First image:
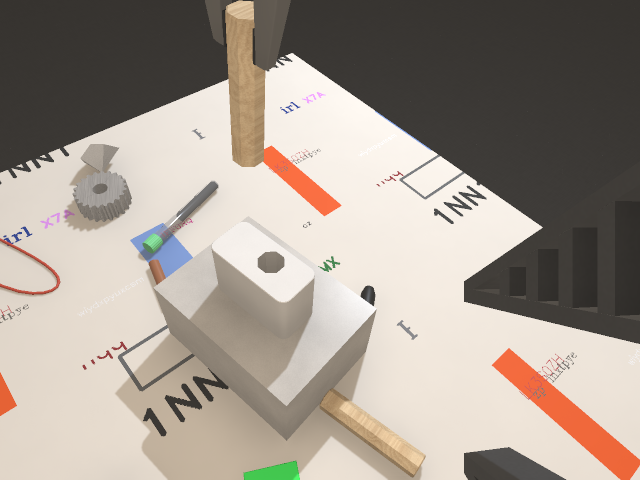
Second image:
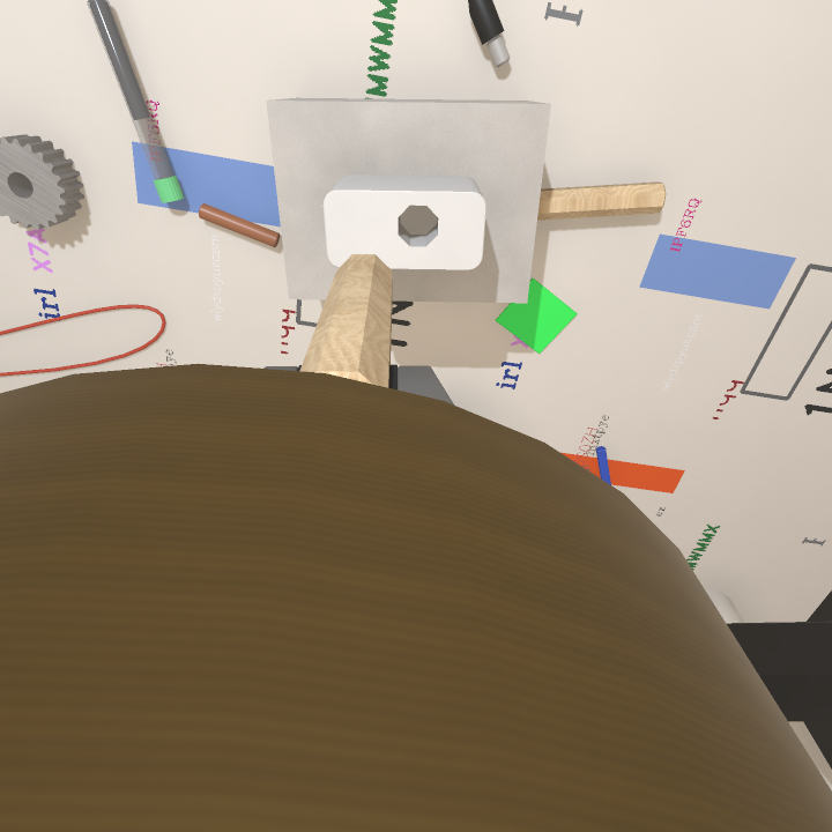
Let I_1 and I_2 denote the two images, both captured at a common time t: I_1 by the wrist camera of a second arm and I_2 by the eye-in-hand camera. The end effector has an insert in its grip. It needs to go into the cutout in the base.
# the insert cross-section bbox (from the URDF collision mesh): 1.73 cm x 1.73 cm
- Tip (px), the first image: (248, 157)
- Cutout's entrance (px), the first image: (271, 262)
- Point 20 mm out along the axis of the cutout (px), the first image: (270, 243)
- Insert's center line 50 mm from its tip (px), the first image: (247, 80)
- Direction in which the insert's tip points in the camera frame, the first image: [-0.10, 0.62, 0.78]
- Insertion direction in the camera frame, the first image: [-0.05, 0.63, 0.77]
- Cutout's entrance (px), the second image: (418, 226)
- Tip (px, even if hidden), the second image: (365, 281)
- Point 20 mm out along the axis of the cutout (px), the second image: (417, 237)
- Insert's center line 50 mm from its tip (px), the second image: (353, 342)
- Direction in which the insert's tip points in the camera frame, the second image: [-0.03, -0.49, 0.87]
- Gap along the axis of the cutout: 8.37 cm
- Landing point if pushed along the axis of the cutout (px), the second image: (383, 223)
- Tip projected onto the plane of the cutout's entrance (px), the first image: (255, 249)
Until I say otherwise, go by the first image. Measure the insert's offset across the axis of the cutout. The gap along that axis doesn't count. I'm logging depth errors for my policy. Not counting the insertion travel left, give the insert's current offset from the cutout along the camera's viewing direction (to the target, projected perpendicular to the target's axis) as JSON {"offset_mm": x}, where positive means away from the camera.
{"offset_mm": 12.1}
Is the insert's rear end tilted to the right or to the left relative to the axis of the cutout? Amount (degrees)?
Right, 3°
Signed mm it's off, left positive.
9.8 mm
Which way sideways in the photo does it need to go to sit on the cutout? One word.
right
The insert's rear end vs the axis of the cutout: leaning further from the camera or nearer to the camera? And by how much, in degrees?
Nearer, 1°
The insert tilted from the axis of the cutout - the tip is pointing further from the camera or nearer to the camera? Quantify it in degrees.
Further, 1°
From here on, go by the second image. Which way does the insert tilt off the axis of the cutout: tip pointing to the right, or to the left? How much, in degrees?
Left, 3°
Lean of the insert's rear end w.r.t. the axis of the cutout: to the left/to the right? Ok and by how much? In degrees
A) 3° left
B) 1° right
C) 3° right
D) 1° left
C
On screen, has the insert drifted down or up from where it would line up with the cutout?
Up
